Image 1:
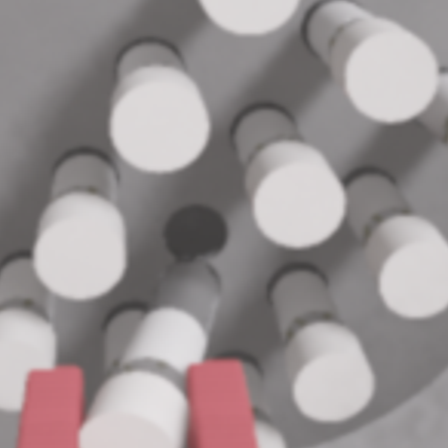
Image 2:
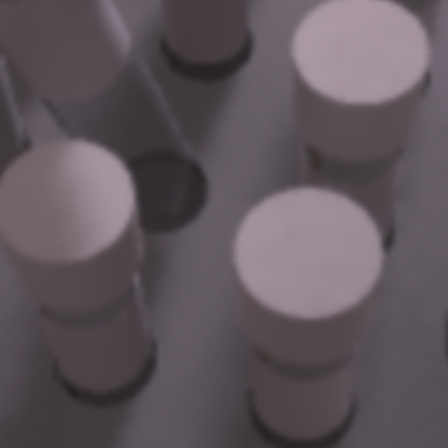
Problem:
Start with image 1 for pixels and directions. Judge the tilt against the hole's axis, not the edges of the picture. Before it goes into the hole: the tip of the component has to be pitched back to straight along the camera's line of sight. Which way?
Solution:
Toward the lens
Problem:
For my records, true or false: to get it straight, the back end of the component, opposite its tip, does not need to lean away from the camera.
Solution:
False
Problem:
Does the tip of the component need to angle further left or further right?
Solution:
Further left
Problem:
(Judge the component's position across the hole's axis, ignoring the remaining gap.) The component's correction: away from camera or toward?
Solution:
Toward the camera.
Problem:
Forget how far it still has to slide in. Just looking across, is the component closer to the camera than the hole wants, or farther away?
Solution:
farther away
